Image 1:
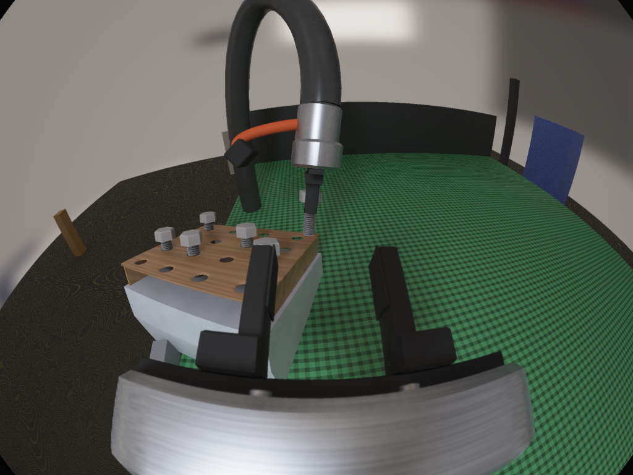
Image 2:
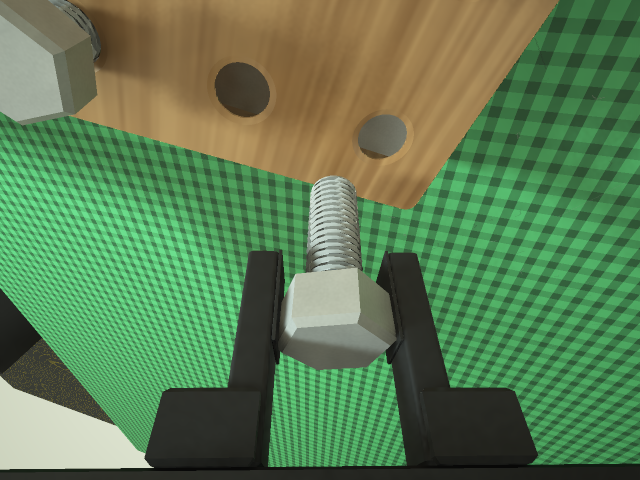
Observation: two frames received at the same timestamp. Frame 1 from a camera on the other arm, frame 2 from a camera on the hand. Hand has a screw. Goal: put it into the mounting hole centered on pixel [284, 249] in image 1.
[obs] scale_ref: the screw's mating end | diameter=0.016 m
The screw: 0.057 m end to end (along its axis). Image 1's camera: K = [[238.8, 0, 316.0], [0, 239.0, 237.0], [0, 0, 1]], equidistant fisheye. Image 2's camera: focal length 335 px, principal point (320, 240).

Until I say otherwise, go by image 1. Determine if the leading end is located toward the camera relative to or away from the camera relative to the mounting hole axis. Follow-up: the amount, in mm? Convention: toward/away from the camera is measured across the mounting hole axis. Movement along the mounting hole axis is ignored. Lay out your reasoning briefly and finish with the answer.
Image 1: leading end at (309, 234), mounting hole at (284, 249)
Image 2: leading end at (333, 193), mounting hole at (242, 92)
Let g be the gap along the axis, d the offset away from image 1's camera, and s the offset to the right in image 1
s ≈ 30.5 mm
In image 1 it looks 18.3 mm out along the axis: 0.93 g + 0.36 d - 0.02 s = 18.3
In image 2 it looks 39.2 mm across the axis (right is positive): 0.87 d + 0.48 s = 39.2
Solving: g = 9.4 mm, d = 28.2 mm
Final answer: Away, 28.2 mm

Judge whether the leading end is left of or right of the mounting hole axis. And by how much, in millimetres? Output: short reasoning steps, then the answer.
Leading end at (309, 234), mounting hole at (284, 249)
Gap along the axis ≈ 9.6 mm
Pushed straight in, it lands at (309, 241)
Its miss has a component of 24.5 px right
Scale that way ≈ 0.8 px/mm
Offset = 24.5 / 0.8 = 30.6 mm
Final answer: Right, 30.6 mm

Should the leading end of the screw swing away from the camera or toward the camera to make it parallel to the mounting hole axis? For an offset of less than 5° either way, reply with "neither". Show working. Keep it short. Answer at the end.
If it were straight, the screw would be seen about 72° from end-on
It's seen about 71° from end-on
Its rear end leans 72 - 71 = 1° toward the camera, so its leading end points away from the camera
Final answer: neither
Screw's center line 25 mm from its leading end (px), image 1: (309, 215)
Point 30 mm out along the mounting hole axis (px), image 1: (283, 225)
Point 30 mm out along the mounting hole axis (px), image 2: (223, 142)
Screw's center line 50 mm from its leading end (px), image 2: (334, 322)
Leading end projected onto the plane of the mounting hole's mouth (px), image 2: (332, 177)
